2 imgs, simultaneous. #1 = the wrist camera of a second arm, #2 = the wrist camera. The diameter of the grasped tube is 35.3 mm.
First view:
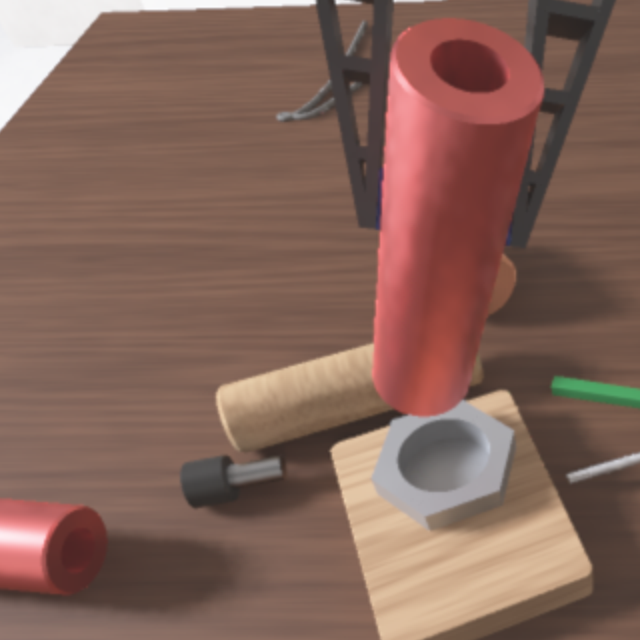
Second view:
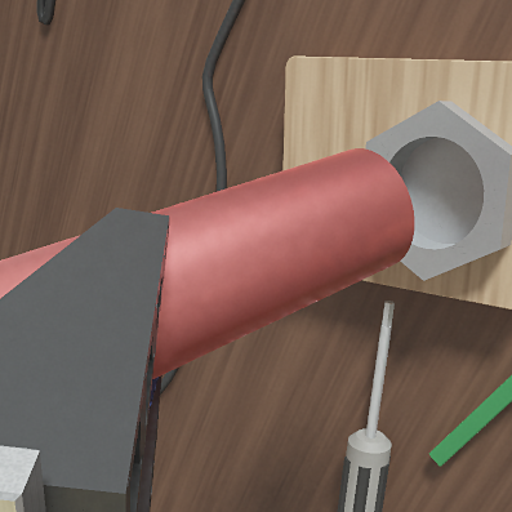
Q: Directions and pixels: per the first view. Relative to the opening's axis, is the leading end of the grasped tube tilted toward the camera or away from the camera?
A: away
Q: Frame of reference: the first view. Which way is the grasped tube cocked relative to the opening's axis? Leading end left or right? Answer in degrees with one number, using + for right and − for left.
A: -13
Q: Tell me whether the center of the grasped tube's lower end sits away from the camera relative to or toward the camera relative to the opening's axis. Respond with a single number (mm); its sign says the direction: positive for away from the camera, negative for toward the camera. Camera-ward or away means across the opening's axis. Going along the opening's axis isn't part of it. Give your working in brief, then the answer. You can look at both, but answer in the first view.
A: The first view: leading end at (421, 375), opening at (443, 454)
The second view: leading end at (368, 209), opening at (430, 193)
Let g be the gap along the axis, d the offset away from the first view's camera, and s the offset to the right in the first view
s ≈ 0.3 mm
In the first view it looks 30.2 mm out along the axis: 0.63 g + 0.78 d = 30.2
In the second view it looks 18.4 mm out along the axis: 0.42 g - 0.85 d + 0.31 s = 18.4
Solving: g = 46.3 mm, d = 1.3 mm
Answer: +1.3
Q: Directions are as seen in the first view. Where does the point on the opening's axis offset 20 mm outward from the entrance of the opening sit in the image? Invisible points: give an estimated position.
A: (434, 423)
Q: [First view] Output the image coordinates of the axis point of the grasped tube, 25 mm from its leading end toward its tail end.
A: (427, 335)
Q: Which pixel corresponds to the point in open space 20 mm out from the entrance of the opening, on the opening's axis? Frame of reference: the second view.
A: (404, 199)
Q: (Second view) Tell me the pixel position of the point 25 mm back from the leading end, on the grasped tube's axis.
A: (303, 234)
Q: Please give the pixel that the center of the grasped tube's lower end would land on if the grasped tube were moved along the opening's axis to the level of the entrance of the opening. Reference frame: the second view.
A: (434, 195)
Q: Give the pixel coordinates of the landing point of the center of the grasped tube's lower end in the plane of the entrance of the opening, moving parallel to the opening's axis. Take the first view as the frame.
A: (443, 451)
